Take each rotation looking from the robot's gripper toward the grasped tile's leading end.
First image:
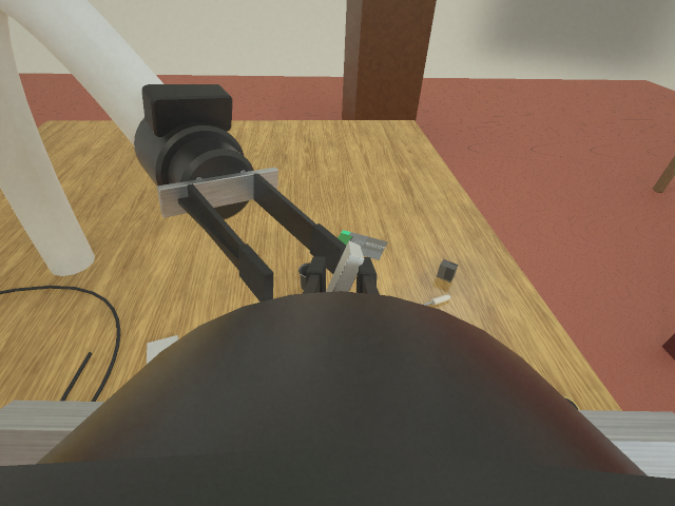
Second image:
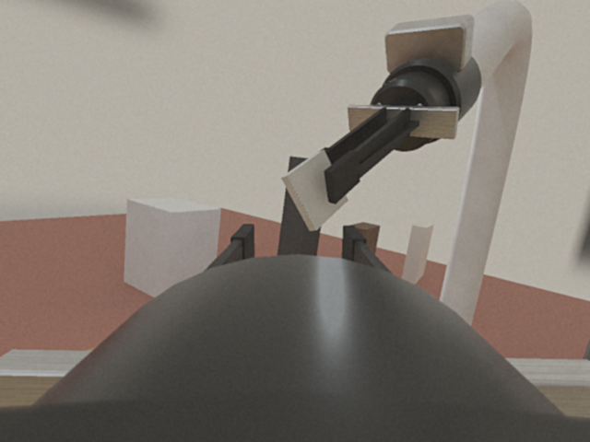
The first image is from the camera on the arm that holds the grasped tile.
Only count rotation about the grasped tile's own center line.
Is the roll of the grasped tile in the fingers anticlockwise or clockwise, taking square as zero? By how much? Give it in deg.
23° clockwise
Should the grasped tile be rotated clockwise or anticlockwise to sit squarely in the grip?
Anticlockwise
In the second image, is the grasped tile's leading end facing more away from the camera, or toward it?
Toward
